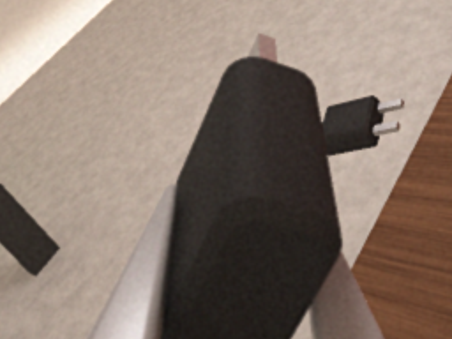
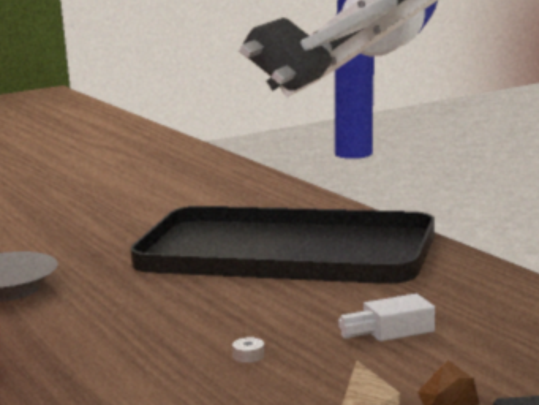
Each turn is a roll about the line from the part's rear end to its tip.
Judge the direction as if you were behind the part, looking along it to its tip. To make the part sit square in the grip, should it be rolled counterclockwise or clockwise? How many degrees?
Counterclockwise, 21 degrees

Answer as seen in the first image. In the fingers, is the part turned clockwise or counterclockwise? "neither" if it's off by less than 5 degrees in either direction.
Clockwise

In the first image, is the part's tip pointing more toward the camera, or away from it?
Away
